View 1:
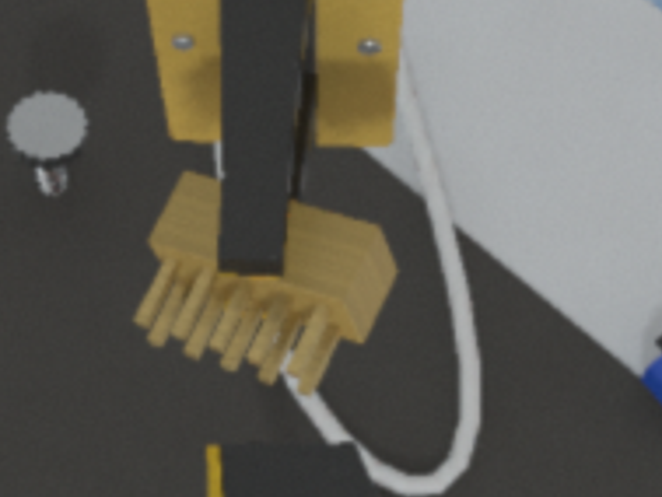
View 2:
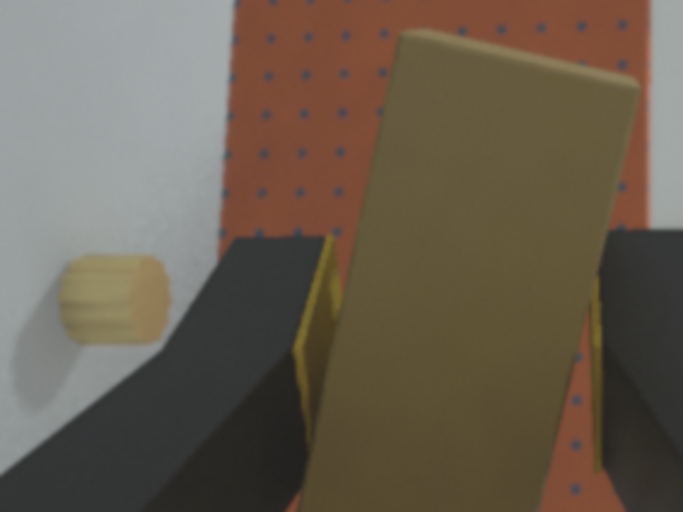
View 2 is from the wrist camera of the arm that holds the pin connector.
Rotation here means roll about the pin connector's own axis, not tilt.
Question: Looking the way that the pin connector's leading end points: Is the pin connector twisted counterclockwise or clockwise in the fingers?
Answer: Clockwise
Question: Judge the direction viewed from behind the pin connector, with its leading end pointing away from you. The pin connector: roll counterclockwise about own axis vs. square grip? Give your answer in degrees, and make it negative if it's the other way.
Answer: -14.4
